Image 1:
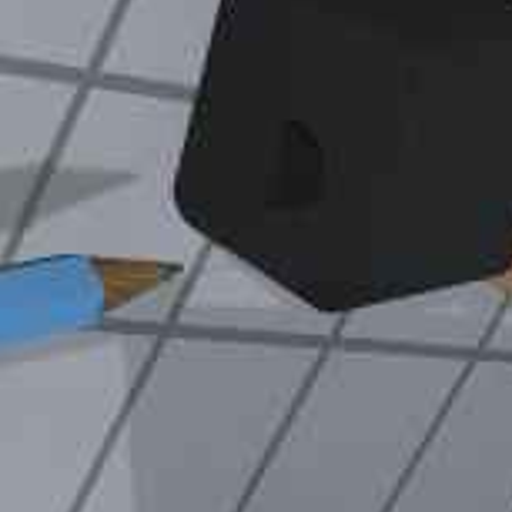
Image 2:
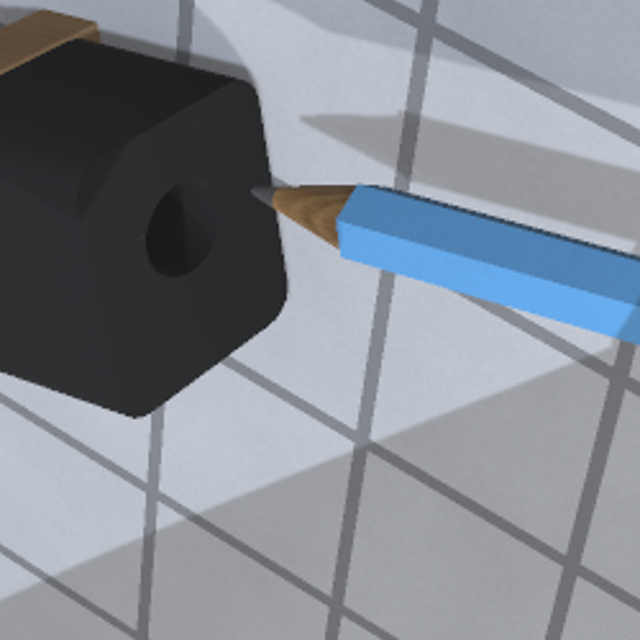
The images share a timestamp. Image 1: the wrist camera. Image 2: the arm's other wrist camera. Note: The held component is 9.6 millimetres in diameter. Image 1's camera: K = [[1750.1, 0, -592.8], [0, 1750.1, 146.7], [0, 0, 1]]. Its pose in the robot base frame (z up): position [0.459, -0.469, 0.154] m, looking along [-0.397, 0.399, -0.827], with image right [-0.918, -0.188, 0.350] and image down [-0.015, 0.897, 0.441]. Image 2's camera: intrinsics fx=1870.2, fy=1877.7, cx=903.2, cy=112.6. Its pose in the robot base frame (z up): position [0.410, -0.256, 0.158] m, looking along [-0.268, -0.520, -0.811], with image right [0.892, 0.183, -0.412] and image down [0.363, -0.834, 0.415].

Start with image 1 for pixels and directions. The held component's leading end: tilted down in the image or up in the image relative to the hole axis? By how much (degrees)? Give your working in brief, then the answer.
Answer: Leading end at (181, 267)
20 mm back along its center line: (45, 296)
If it were straight, that would be at (45, 296)
The difference has a component of 0.0 px down in the image
At about 8.63 px/mm, that's 0.0 / 8.63 = 0.0 mm
Its rear end leans asin(0.0 / 20) = 0° that way
Answer: 0 deg
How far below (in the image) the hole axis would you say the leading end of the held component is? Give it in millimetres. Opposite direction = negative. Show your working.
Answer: Leading end at (181, 267), hole at (283, 164)
Gap along the axis ≈ 14.9 mm
Pushed straight in, it lands at (276, 247)
Its miss has a component of 80.6 px down in the image
Scale that way ≈ 8.23 px/mm
Offset = 80.6 / 8.23 = 9.8 mm
Answer: +9.8
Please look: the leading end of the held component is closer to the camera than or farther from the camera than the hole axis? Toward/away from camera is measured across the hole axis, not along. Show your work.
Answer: Image 1: leading end at (181, 267), hole at (283, 164)
Image 2: leading end at (254, 190), hole at (183, 228)
Let g be the gap along the axis, d the offset away from image 1's camera, and s the offset downward in image 1
s ≈ 9.8 mm
In image 1 it looks 13.5 mm out along the axis: 0.71 g + 0.7 d - 0.02 s = 13.5
In image 2 it looks -6.4 mm across the axis (down is positive): -0.98 d - 0.22 s = -6.4
Solving: g = 15.0 mm, d = 4.3 mm
Answer: Farther
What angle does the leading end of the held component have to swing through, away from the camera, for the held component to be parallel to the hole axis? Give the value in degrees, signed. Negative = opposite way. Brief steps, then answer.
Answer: Leading end at (181, 267)
20 mm back along its center line: (45, 296)
If it were straight, that would be at (45, 296)
The difference has a component of 0.0 px farther from the camera
At about 5.47 px/mm, that's 0.0 / 5.47 = 0.0 mm
Its rear end leans asin(0.0 / 20) = 0° that way
Answer: 0
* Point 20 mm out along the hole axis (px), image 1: (151, 189)
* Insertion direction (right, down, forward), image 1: [0.94, -0.15, 0.32]
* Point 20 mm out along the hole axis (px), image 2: (315, 268)
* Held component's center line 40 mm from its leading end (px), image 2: (547, 273)
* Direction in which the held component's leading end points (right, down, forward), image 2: [-0.91, -0.21, 0.36]
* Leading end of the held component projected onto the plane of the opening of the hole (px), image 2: (154, 162)
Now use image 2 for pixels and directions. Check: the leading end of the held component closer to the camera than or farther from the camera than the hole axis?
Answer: Closer
